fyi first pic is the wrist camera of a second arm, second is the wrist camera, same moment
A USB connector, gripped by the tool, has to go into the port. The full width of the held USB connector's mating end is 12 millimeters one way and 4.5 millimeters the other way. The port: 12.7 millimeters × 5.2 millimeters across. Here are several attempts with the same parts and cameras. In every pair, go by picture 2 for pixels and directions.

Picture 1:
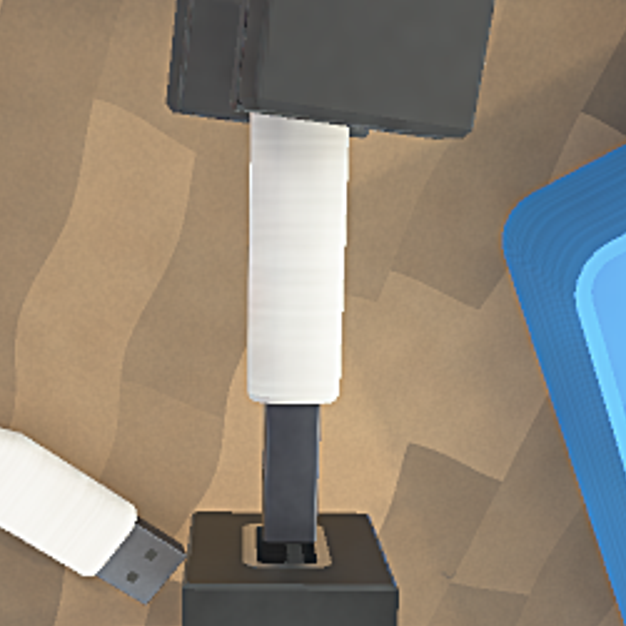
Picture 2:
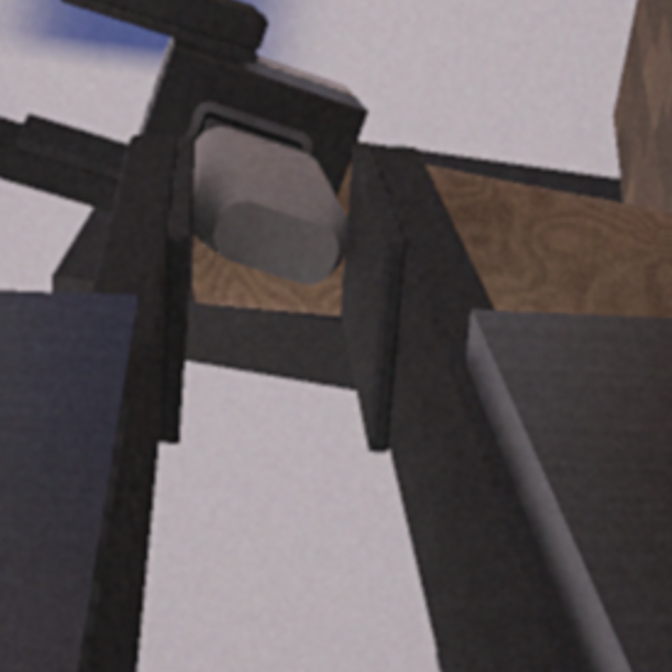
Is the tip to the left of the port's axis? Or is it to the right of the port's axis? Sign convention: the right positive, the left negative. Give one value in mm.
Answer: 0.0
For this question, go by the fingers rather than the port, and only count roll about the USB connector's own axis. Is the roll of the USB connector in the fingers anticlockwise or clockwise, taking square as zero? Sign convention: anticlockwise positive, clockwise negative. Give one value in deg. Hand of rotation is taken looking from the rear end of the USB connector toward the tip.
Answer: -17
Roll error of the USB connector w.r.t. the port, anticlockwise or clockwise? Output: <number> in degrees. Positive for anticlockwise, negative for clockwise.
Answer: 0
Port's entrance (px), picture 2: (248, 146)
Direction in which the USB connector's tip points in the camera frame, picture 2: [-0.03, -0.17, 0.99]

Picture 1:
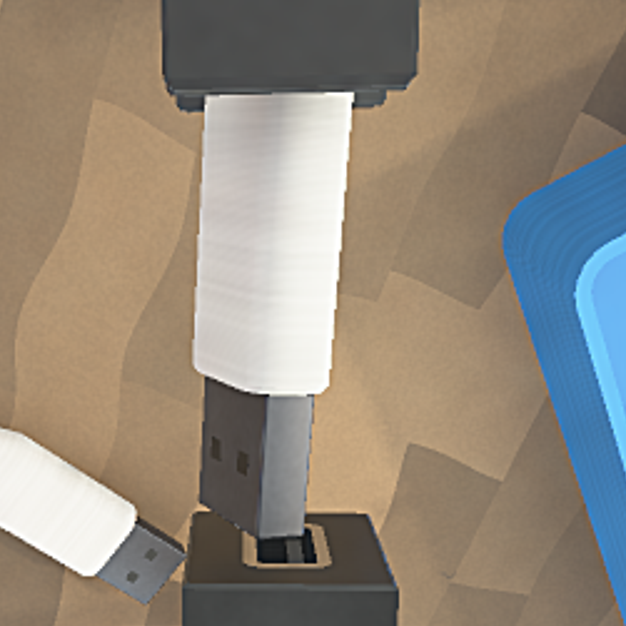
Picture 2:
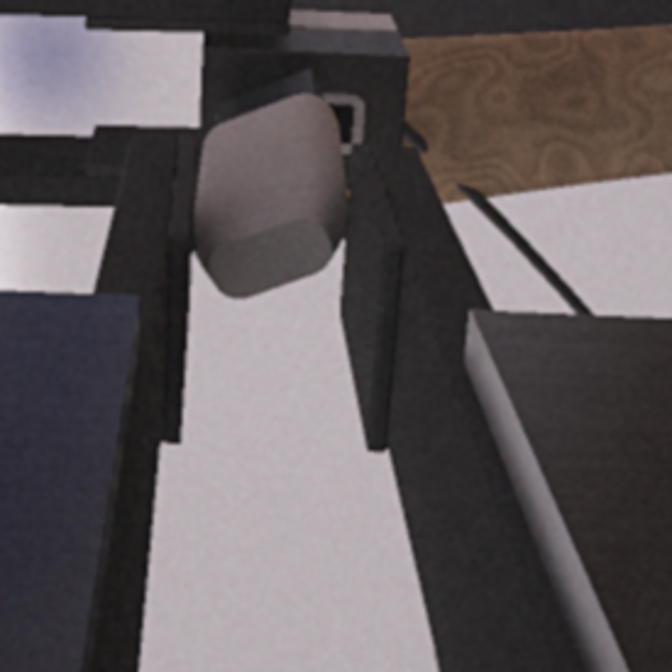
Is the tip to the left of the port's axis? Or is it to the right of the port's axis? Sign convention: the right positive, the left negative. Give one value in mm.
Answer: -3.4
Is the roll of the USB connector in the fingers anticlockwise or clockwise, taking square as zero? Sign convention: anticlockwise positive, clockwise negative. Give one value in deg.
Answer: +25
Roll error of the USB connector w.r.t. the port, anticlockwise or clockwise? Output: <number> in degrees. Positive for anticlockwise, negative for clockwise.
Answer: +25
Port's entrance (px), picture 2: (301, 122)
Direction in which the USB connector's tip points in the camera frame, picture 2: [0.04, -0.34, 0.94]

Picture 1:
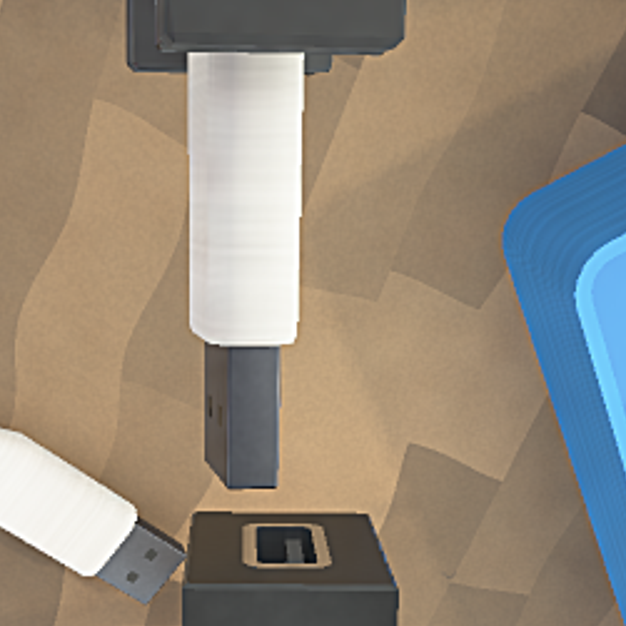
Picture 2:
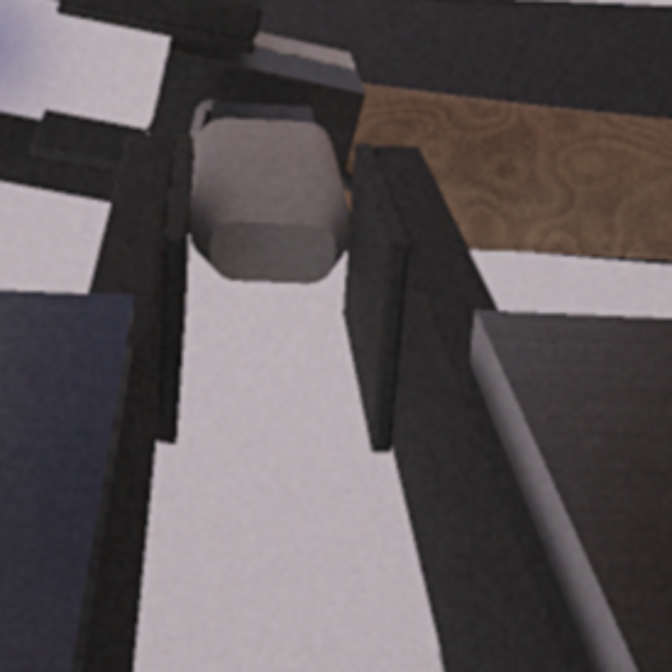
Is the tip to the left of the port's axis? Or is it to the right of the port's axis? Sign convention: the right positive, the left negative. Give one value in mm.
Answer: +1.3
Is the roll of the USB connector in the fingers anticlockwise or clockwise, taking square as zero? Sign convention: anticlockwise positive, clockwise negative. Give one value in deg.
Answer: 0
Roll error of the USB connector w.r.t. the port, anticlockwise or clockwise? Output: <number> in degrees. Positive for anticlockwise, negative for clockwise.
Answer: +11
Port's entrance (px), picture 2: (251, 139)
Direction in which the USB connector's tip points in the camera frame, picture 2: [0.01, -0.27, 0.96]

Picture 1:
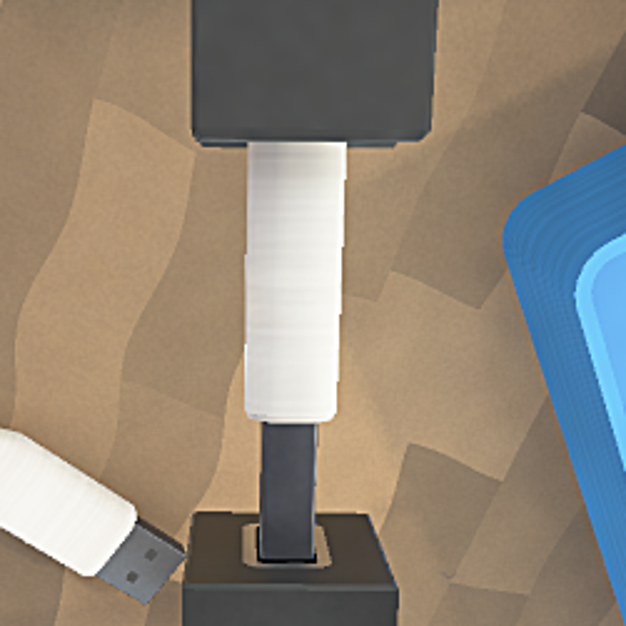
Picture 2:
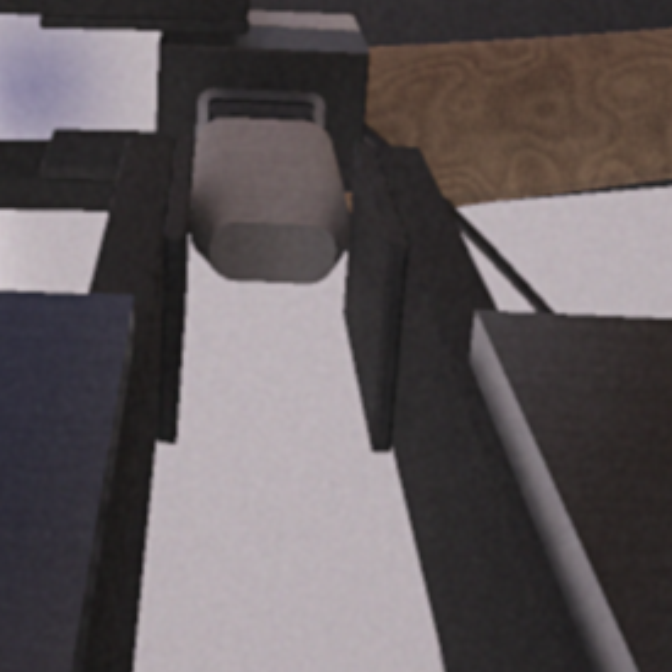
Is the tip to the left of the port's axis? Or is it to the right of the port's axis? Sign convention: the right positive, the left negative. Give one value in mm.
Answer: 0.0
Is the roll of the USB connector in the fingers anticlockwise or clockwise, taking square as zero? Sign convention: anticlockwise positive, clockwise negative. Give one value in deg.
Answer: 0
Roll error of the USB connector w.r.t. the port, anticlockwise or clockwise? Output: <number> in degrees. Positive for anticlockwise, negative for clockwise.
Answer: 0
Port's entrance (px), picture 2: (260, 120)
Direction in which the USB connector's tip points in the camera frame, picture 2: [0.01, -0.27, 0.96]

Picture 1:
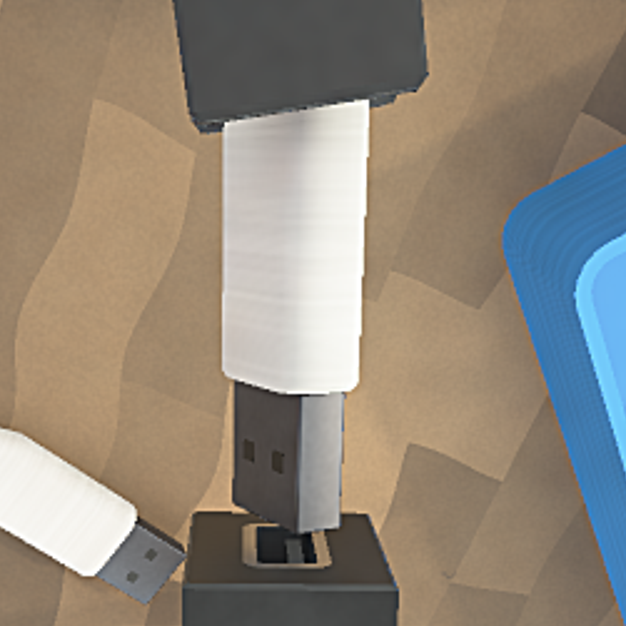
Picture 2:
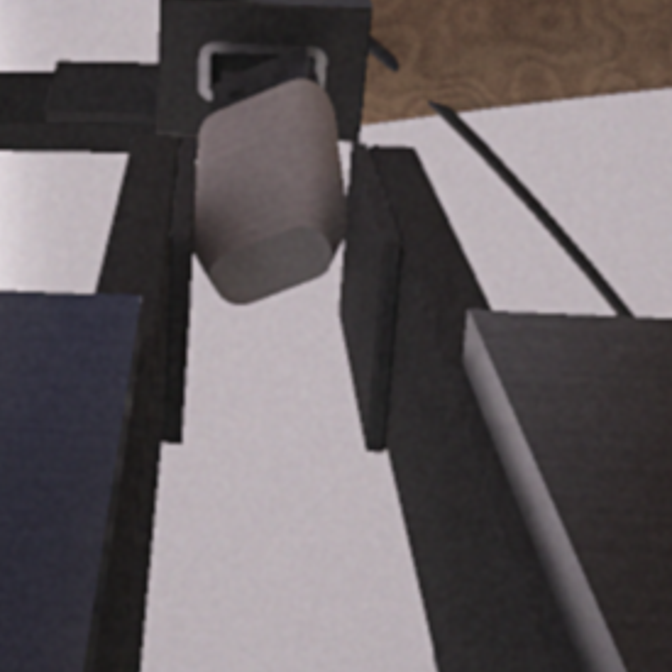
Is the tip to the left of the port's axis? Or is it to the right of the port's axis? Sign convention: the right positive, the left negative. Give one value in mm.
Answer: +0.3
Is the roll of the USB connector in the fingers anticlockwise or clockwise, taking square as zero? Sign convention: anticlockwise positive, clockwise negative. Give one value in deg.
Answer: +28
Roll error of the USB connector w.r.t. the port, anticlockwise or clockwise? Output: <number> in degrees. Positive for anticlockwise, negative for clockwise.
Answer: +28
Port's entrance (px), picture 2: (261, 73)
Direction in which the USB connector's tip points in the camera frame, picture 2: [0.02, -0.42, 0.91]

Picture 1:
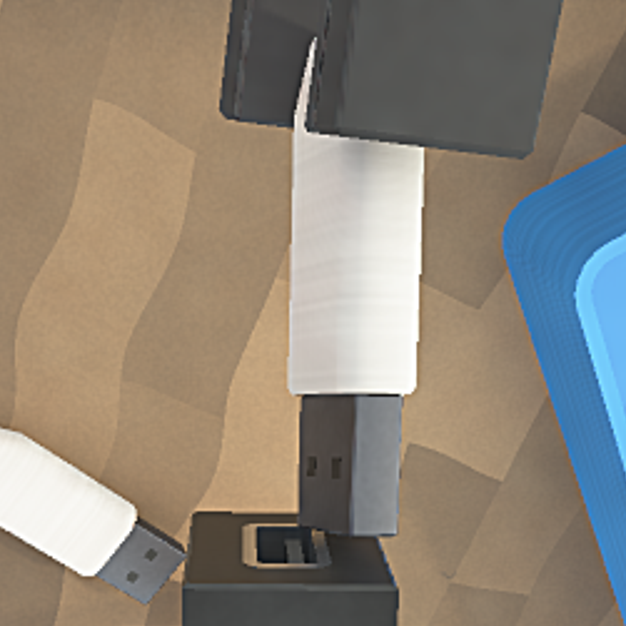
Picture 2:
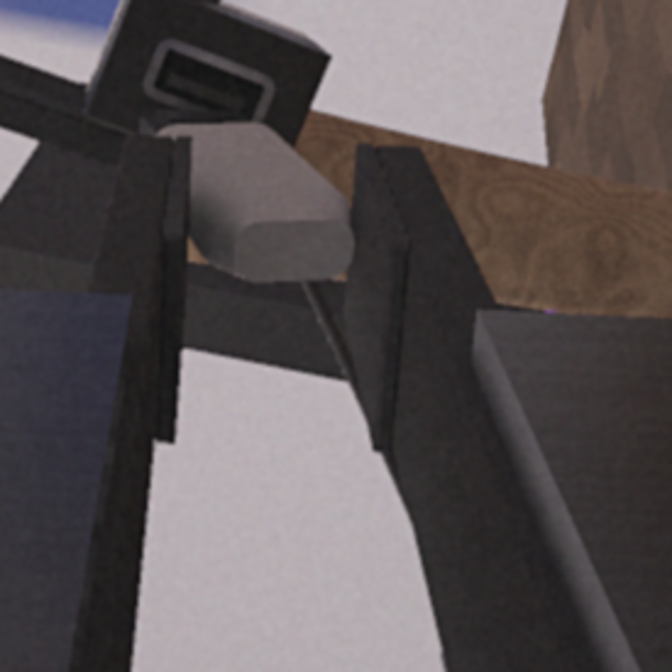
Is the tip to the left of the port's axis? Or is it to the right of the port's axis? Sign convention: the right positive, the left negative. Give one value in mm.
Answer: -2.5
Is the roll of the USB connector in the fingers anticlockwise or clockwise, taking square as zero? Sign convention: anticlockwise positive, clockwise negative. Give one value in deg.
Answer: 0
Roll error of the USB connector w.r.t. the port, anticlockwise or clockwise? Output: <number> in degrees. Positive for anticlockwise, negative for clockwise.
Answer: +20
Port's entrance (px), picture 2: (209, 86)
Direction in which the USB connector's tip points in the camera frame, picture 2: [-0.24, -0.25, 0.94]
